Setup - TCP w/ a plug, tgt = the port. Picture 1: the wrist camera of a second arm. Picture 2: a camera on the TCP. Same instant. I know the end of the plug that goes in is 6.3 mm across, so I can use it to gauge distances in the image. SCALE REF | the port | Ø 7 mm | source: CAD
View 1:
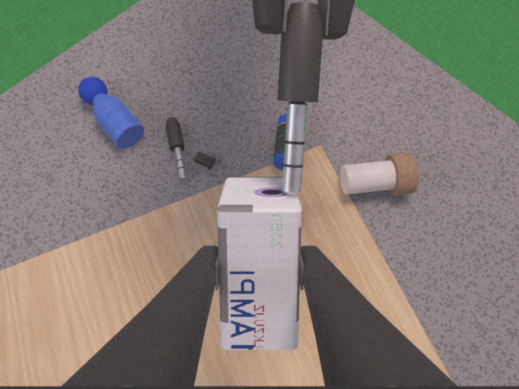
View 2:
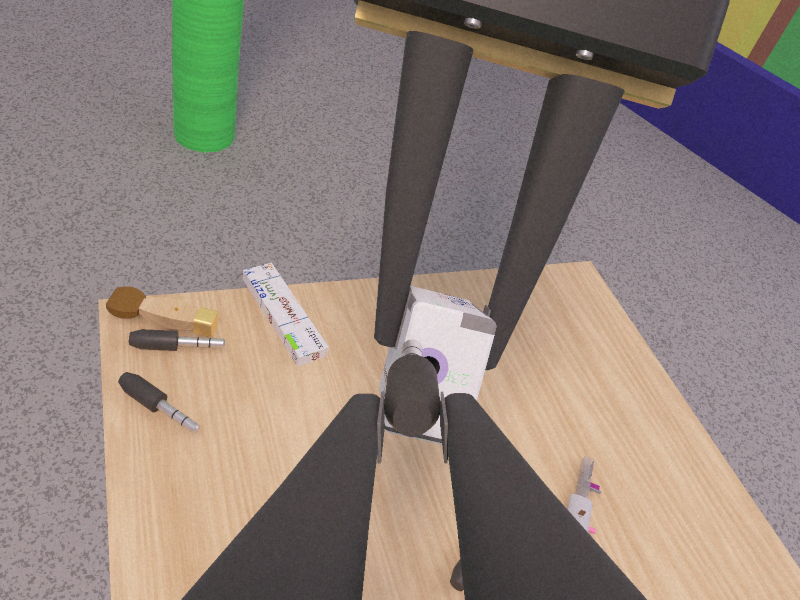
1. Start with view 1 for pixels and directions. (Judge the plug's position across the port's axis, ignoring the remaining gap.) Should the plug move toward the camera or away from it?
away

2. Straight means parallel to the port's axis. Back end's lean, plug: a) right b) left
a

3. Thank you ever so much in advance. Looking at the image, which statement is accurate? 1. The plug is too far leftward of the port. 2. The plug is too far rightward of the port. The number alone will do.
2

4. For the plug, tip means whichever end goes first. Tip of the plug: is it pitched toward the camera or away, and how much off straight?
Toward, 5°
